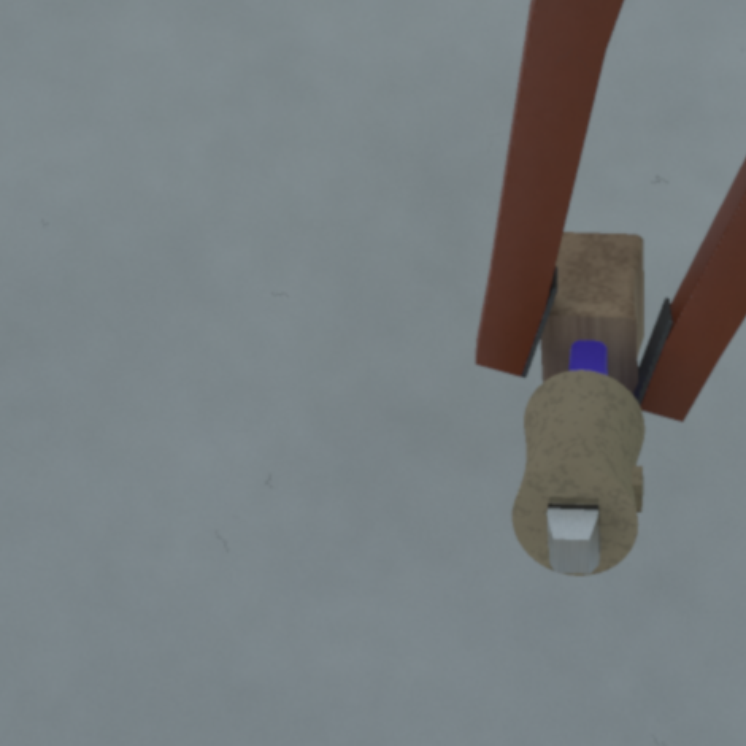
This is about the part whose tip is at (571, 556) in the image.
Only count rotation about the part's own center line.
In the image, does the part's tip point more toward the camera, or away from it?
Toward
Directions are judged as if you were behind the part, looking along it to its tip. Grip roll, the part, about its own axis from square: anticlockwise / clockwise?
Clockwise
